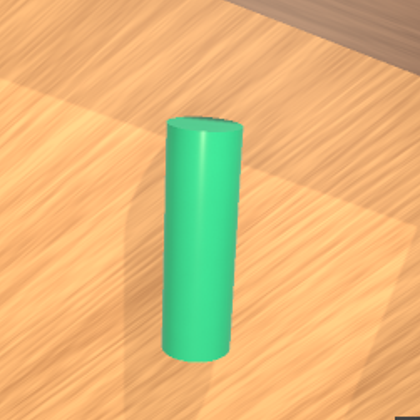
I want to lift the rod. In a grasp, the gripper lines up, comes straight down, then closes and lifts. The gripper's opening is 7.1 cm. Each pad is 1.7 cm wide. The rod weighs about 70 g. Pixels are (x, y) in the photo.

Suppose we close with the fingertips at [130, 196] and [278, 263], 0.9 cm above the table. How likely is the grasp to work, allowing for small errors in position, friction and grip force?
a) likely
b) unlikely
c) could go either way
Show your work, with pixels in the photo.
Way in: clear.
The fingers overlap it by 2.3 cm from their tips.
Width at the pads: 3.9 cm
Once gripped, the pads press on it head-on.
Weight: about 70 g
Center of mass: [200, 241], 0.4 cm horizontally from the middle of where it's gripped
The pads can hold that.
Answer: a
